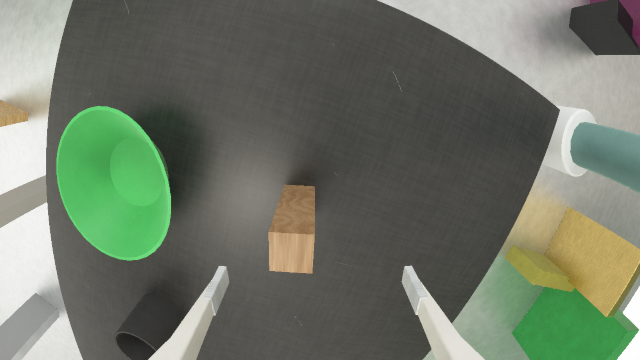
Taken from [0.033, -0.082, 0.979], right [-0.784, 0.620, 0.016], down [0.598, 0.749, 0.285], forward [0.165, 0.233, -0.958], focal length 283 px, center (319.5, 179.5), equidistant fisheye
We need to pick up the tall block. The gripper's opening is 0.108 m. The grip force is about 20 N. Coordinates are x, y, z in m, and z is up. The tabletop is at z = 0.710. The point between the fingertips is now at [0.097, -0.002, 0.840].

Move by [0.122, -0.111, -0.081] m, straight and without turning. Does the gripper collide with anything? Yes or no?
Yes
